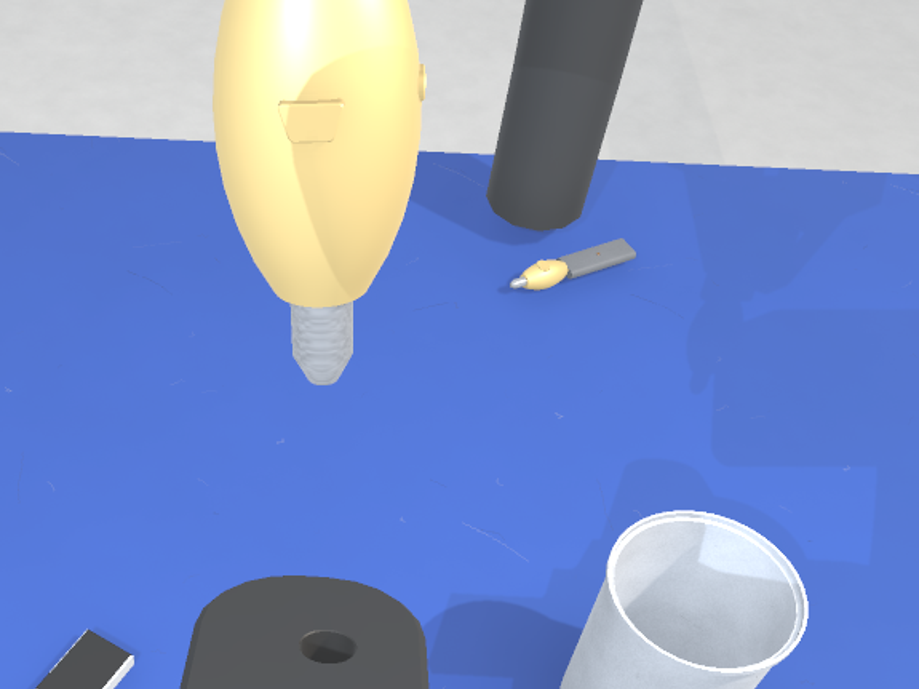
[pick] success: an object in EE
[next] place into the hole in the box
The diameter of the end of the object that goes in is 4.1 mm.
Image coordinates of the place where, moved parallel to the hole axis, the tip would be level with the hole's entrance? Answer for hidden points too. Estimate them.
(308, 648)
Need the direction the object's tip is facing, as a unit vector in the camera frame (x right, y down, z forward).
[0.06, 0.76, 0.65]
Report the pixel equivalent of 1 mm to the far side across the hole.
7.3
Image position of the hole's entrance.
(327, 646)
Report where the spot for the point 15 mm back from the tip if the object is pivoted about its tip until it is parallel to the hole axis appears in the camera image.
(335, 149)
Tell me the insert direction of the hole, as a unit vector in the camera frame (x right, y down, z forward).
[-0.02, 0.85, 0.53]
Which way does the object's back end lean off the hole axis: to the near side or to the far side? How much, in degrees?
9° to the near side
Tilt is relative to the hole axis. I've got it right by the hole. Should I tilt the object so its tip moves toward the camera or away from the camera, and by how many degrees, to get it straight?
Tip toward the camera, 9°
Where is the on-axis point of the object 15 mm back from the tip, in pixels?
(318, 160)
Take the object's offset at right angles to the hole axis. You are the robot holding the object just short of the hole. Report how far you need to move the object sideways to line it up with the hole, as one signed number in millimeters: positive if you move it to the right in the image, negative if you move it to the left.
+1.5 mm
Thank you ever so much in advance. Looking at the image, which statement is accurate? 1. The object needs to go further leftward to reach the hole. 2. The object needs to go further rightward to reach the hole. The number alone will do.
2
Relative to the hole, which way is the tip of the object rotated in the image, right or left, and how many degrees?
Right, 4 degrees
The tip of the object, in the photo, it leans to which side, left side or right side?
right
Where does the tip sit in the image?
(323, 377)
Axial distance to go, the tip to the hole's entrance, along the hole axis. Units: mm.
22.9 mm
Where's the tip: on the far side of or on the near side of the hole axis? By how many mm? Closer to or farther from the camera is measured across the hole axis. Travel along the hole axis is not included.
0.4 mm to the near side
